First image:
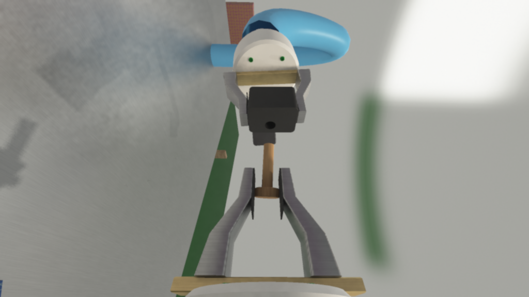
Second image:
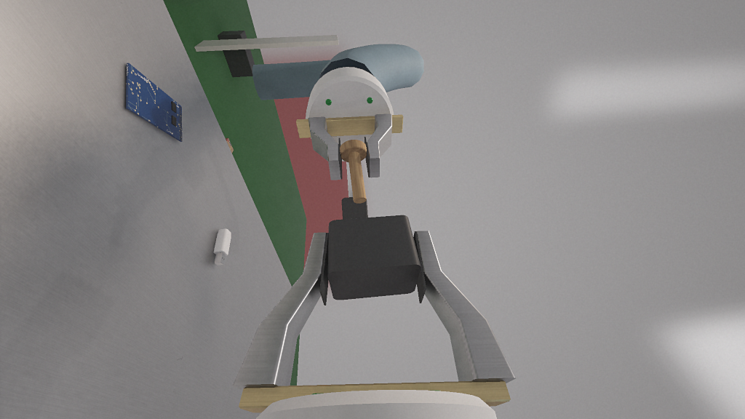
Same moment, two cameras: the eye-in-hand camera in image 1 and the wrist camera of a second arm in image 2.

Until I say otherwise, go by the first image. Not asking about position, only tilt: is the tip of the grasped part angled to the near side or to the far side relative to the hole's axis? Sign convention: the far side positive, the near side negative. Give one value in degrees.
-18.2
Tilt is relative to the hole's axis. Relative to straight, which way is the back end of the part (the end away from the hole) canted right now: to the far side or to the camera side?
Far side
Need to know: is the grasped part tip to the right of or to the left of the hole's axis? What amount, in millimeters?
left, 2 mm
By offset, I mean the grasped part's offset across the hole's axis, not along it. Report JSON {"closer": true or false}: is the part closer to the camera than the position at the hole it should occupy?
{"closer": true}
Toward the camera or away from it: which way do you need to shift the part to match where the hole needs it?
Away
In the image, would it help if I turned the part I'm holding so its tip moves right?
No
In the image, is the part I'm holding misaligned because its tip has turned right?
Yes
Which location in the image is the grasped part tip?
[268, 145]
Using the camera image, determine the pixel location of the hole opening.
[270, 125]
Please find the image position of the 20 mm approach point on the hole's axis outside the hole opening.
[270, 142]
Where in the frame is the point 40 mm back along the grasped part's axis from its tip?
[266, 195]
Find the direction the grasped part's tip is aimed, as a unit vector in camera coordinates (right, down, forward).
[0.05, -0.94, 0.34]
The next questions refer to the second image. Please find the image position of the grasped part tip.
[359, 200]
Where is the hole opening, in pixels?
[365, 228]
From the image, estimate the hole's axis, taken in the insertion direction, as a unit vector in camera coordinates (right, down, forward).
[0.10, 0.73, -0.68]
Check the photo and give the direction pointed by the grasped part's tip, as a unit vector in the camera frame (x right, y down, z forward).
[0.14, 0.90, -0.41]
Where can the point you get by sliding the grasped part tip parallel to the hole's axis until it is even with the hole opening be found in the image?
[363, 233]
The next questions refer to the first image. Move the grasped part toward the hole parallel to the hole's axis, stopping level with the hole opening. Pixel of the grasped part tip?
[268, 122]
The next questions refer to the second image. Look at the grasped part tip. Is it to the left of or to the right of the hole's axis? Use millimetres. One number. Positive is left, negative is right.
2
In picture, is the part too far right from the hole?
No
